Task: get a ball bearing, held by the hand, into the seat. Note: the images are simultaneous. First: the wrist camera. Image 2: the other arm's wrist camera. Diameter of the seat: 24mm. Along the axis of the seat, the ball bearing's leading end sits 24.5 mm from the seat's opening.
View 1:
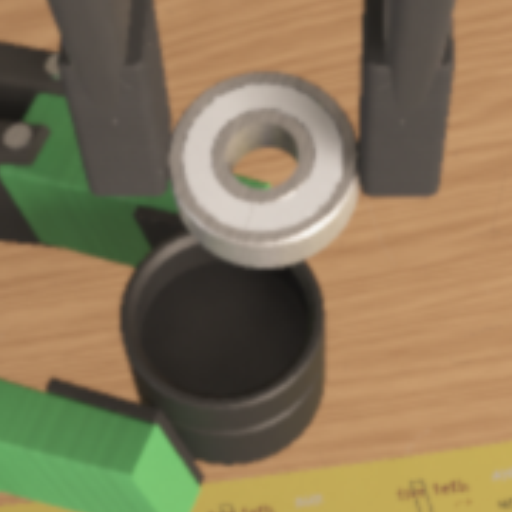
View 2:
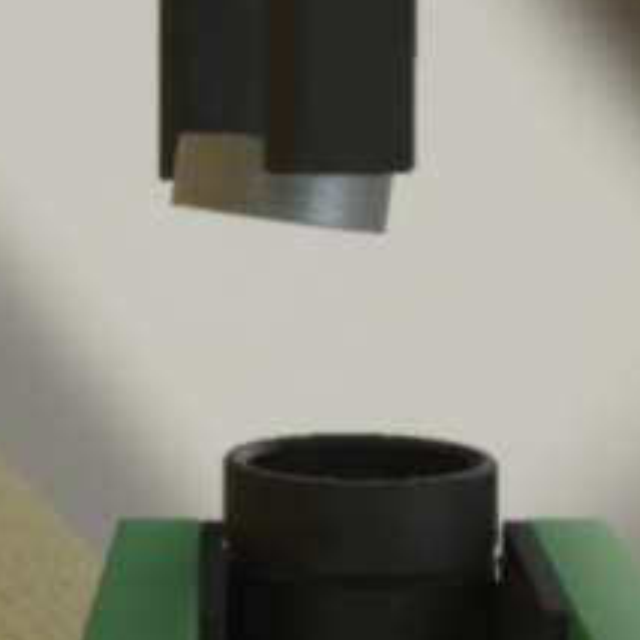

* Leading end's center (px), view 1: (266,180)
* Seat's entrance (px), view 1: (221,312)
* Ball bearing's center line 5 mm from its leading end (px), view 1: (264,164)
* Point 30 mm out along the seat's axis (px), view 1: (206,202)
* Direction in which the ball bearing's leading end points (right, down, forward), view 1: [0.02, 0.44, 0.90]
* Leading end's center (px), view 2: (277,219)
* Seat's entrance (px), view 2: (359,455)
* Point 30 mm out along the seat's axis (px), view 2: (360,167)
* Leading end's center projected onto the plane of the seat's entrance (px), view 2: (276,447)
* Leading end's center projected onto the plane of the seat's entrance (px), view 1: (272,271)

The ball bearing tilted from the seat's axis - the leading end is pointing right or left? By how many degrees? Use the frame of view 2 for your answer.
Left, 8°

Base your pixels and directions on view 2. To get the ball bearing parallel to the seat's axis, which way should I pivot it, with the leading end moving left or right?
Right

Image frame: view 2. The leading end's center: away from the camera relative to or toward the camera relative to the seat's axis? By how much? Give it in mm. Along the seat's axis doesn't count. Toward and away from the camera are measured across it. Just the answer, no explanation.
Away, 3.6 mm

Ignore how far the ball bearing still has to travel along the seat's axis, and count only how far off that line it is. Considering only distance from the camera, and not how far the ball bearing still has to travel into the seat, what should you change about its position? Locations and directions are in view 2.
Move it closer to the camera

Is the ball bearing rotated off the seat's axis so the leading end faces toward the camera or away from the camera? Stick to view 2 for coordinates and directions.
Toward

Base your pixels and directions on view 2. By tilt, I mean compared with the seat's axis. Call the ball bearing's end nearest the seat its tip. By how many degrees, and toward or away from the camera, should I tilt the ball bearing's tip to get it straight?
2 degrees, away from the camera.

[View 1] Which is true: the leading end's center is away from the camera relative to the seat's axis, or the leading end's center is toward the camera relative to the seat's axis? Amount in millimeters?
Away, 5.6 mm

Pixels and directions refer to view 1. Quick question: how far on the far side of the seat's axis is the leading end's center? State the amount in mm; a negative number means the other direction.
5.6
